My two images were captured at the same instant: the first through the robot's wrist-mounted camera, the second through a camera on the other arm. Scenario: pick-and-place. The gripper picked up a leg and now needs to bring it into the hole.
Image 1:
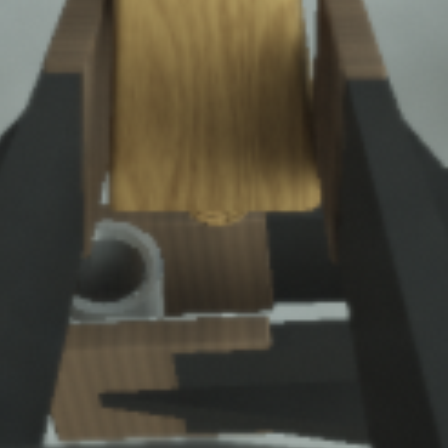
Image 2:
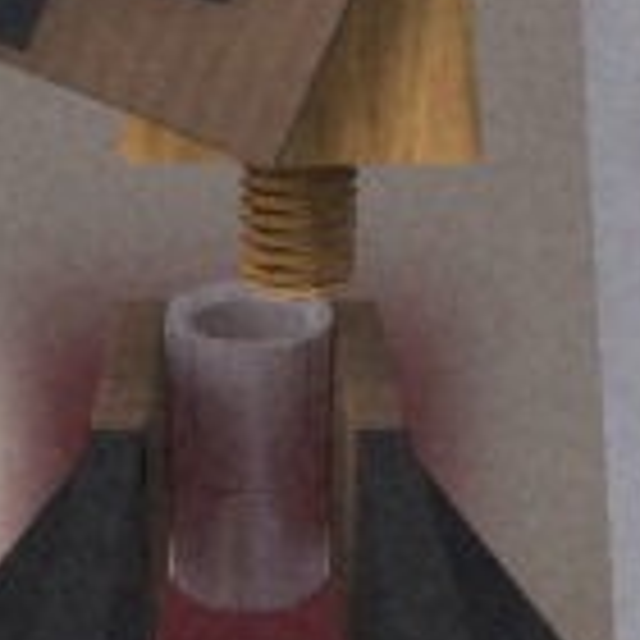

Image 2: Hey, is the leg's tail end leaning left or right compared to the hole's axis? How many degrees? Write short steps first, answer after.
Tip at [298, 280]
10 mm back along its center line: [299, 166]
If it were straight, that would be at [299, 168]
The difference has a component of 0.1 px left
At about 12.06 px/mm, that's 0.1 / 12.06 = 0.0 mm
Its tail end leans asin(0.0 / 10) = 0° that way
=> 0°
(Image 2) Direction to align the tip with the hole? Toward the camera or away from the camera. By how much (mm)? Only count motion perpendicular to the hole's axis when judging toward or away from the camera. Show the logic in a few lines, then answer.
Image 2: tip at [298, 280], hole at [249, 312]
Image 1: tip at [217, 200], hole at [105, 265]
Let g be the gap along the axis, d the offset away from image 2's camera, and s the offset to the right in image 2
s ≈ 4.3 mm
In image 2 it looks 2.7 mm out along the axis: 0.92 g + 0.39 d - 0.01 s = 2.7
In image 1 it looks 16.4 mm across the axis (right is positive): -0.99 d + 0.13 s = 16.4
Solving: g = 9.8 mm, d = -16.0 mm
=> away, 16.0 mm
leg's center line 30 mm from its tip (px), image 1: [210, 45]
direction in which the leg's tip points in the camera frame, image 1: [0.05, 0.78, 0.62]
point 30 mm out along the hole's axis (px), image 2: [249, 5]
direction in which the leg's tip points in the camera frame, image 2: [-0.01, 0.95, 0.30]
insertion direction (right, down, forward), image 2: [-0.01, 0.94, 0.35]
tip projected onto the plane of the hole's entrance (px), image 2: [296, 385]
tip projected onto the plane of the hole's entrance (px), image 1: [216, 244]
